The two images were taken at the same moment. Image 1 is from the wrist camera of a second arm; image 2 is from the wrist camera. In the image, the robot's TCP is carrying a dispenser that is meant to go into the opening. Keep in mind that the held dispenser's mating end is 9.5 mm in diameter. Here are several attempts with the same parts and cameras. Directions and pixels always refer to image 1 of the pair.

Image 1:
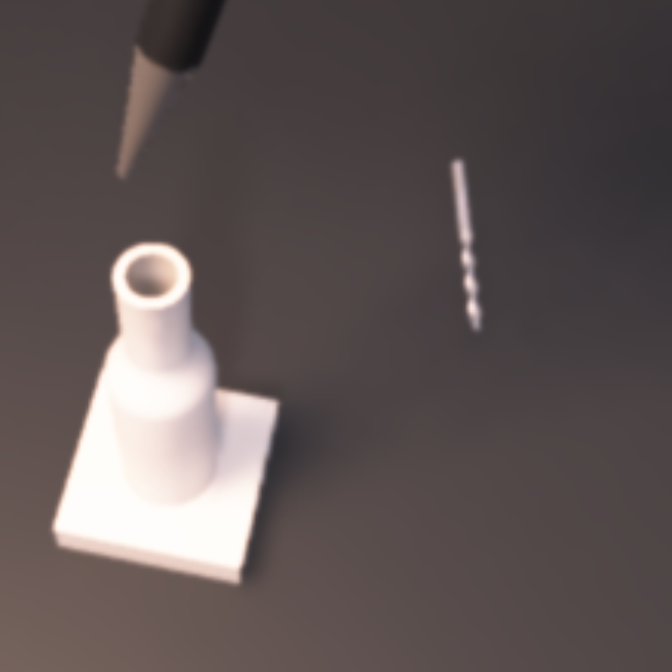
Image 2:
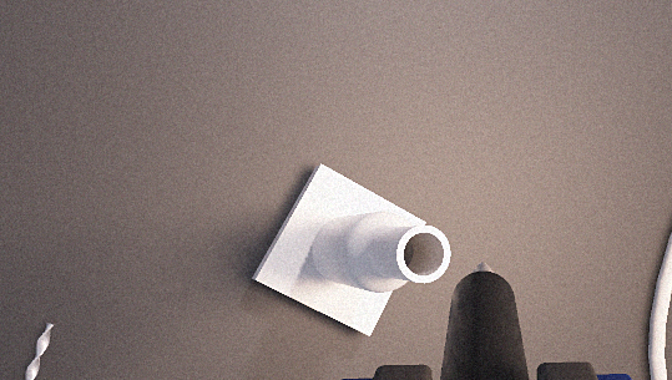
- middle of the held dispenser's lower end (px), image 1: x=123, y=175
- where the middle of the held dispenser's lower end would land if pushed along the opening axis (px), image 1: x=133, y=269
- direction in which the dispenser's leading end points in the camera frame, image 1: [-0.35, 0.69, 0.64]

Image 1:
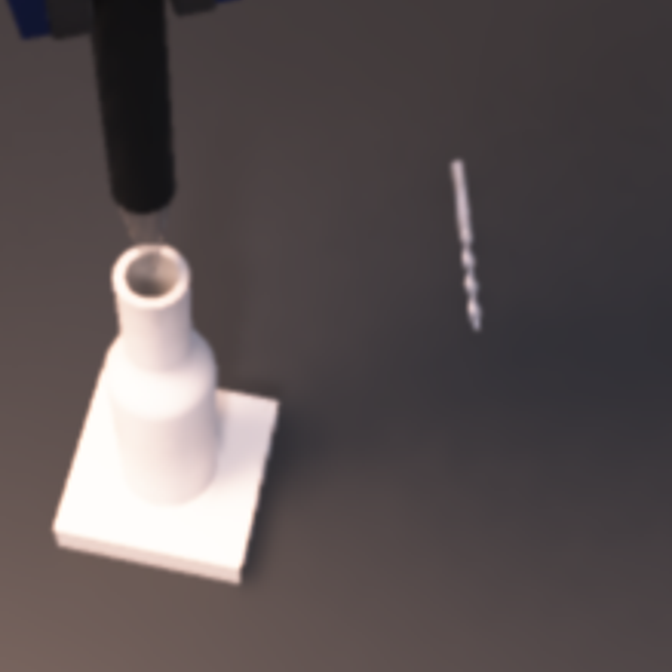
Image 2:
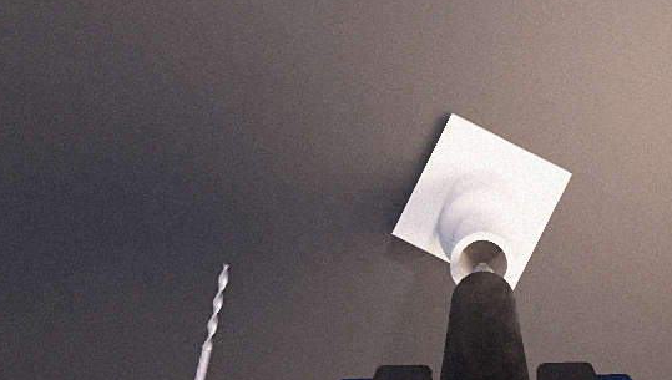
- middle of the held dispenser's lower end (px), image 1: x=151, y=269
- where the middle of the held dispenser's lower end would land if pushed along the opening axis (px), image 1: x=151, y=275
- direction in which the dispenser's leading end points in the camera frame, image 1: [-0.02, 0.48, 0.88]

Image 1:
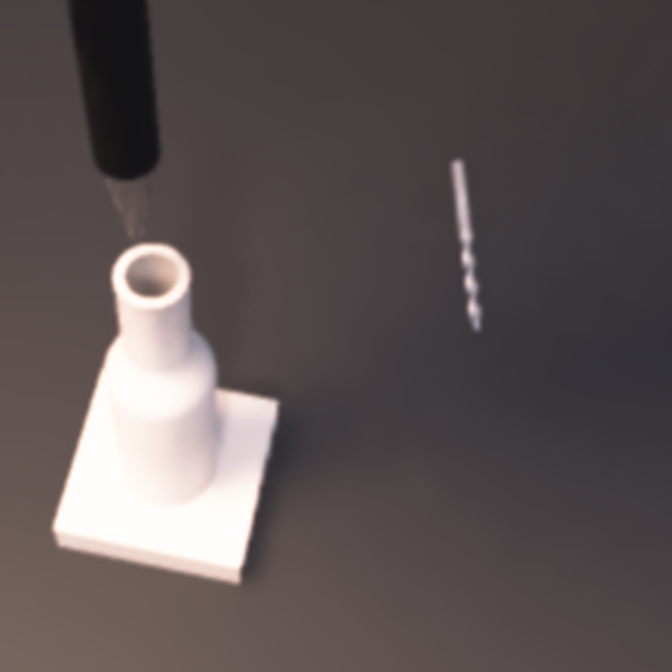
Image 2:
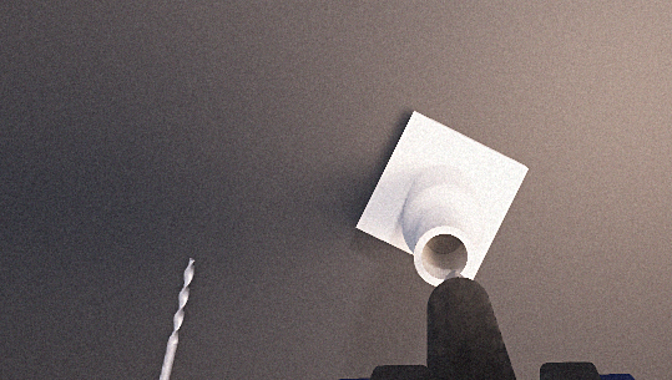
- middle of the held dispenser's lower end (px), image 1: x=137, y=236
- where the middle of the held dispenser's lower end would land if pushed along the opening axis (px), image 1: x=141, y=274
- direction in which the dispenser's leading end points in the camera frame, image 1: [-0.01, 0.44, 0.90]

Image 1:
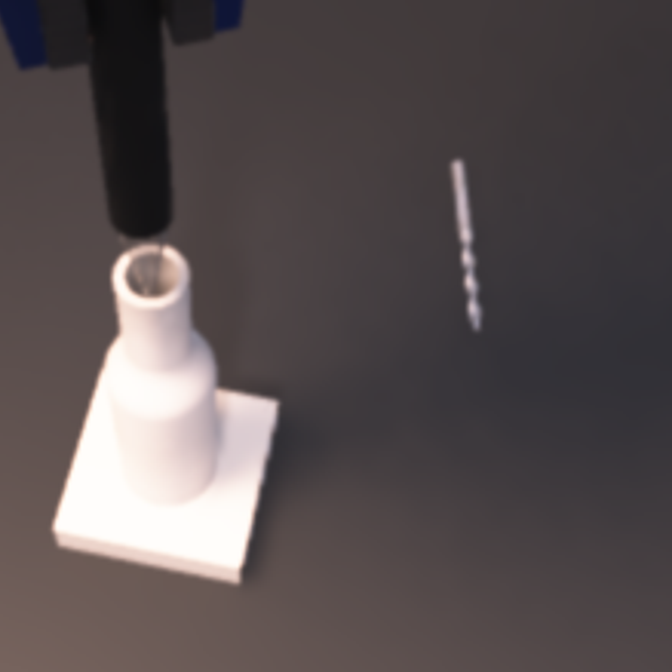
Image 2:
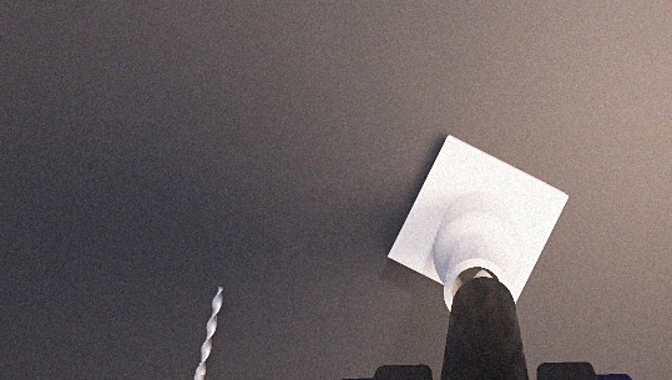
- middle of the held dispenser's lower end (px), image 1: x=149, y=292
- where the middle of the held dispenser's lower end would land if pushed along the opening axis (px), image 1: x=149, y=292
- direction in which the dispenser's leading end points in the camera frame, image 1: [-0.02, 0.48, 0.88]

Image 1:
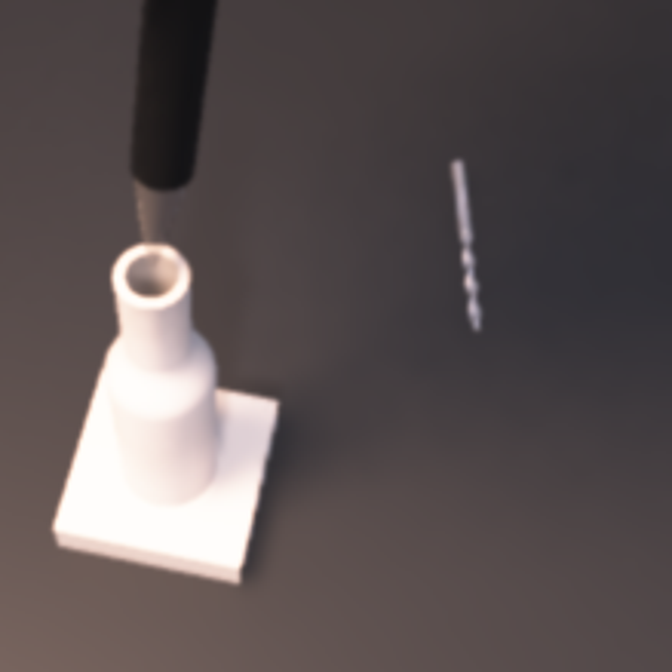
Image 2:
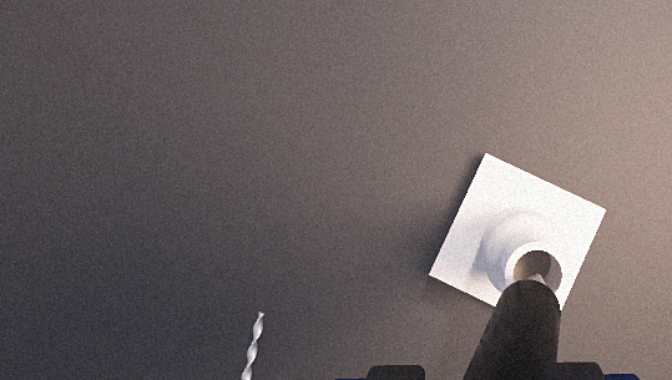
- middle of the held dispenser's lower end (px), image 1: x=152, y=263
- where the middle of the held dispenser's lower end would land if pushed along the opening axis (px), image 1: x=153, y=274
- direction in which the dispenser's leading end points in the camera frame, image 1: [-0.13, 0.58, 0.81]

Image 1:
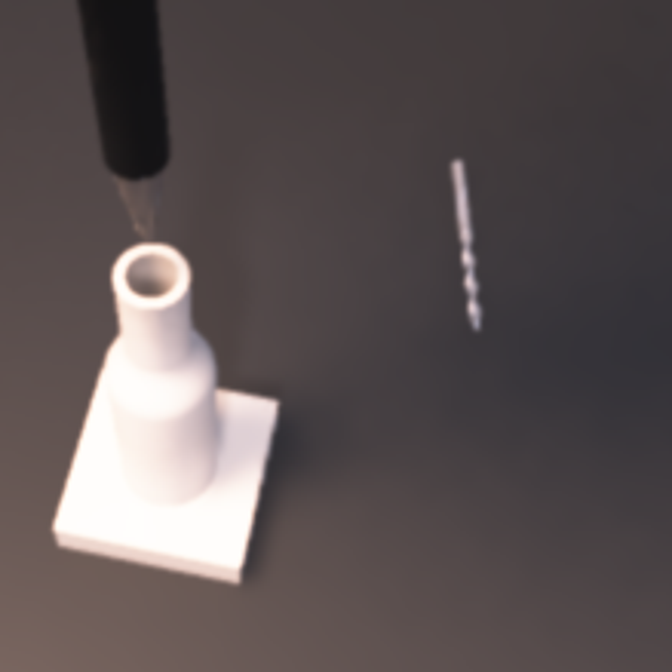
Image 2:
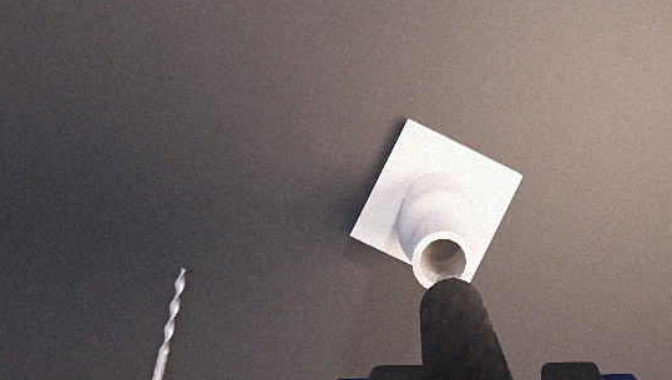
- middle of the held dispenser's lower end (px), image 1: x=147, y=238
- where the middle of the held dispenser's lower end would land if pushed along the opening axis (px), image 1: x=151, y=274
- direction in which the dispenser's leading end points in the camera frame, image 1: [-0.01, 0.45, 0.89]
